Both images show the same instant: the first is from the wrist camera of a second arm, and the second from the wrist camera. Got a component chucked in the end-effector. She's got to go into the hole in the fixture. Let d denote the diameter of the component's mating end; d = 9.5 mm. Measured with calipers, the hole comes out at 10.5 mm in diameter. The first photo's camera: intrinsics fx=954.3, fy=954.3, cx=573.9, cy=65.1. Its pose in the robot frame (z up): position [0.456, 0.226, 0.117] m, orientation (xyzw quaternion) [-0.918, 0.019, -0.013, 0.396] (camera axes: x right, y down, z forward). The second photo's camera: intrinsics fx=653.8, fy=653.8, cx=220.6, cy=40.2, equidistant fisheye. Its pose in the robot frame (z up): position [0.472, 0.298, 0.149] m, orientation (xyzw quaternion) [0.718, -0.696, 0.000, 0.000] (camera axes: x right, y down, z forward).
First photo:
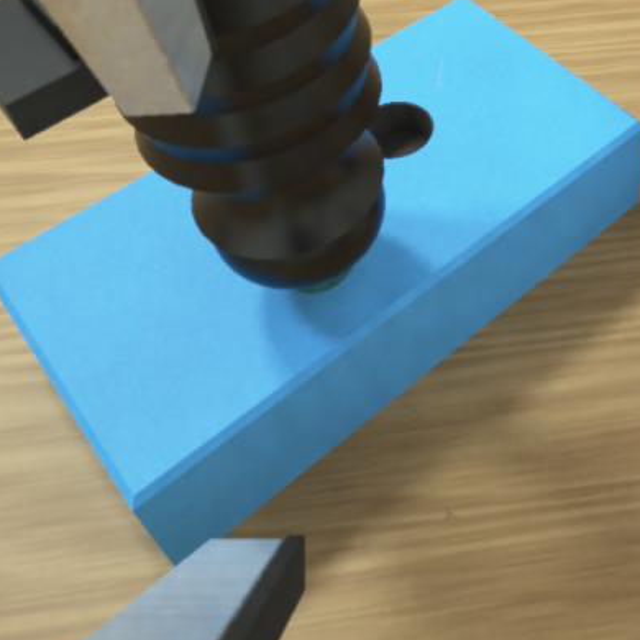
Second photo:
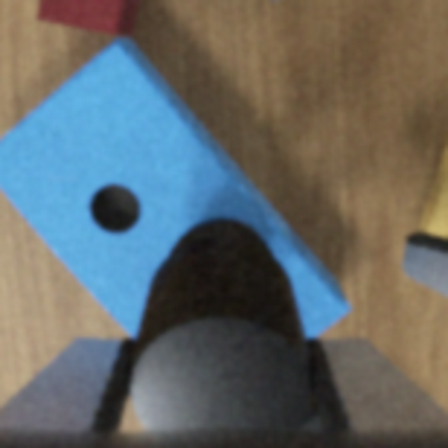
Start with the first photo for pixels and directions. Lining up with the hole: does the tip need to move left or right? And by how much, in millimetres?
13.3 mm right

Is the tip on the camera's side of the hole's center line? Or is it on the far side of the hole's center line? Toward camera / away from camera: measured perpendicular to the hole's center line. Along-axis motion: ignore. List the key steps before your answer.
The first photo: tip at [317, 262], hole at [394, 129]
The second photo: tip at [221, 248], hole at [115, 209]
Let g be the gap along the axis, d the offset away from the first photo's camera, and s the offset to the right in the first photo
s ≈ -13.3 mm
In the first photo it looks -14.4 mm out along the axis: 0.69 g + 0.72 d + 0.05 s = -14.4
In the second photo it looks 22.9 mm across the axis (right is positive): -0.69 d - 0.73 s = 22.9
Solving: g = 0.0 mm, d = -19.1 mm
So: camera's side

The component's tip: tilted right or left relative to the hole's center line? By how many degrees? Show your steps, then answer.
Tip at [317, 262]
30 mm back along its center line: [257, 89]
If it were straight, that would be at [266, 88]
The difference has a component of 9.0 px left
At about 10.34 px/mm, that's 9.0 / 10.34 = 0.9 mm
Its back end leans asin(0.9 / 30) = 2° that way, so its tip points right
So: 2° right

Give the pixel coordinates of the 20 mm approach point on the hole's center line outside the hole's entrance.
[375, 21]

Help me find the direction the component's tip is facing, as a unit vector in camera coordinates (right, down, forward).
[0.02, 0.73, 0.69]

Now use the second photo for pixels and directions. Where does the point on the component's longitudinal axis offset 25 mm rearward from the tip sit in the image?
[221, 296]

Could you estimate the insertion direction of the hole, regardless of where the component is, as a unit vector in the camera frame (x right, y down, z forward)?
[0.00, 0.00, 1.00]

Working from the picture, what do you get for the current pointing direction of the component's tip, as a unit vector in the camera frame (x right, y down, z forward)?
[0.00, -0.03, 1.00]

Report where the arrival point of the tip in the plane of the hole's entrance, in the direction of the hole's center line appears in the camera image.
[221, 247]

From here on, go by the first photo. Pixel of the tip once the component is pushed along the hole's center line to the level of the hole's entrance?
[318, 263]

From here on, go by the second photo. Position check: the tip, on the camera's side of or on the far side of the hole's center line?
far side

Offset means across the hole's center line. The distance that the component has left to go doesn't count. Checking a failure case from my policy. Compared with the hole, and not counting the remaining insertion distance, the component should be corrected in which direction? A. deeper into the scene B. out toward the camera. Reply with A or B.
B

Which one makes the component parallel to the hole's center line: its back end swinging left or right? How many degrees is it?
0°
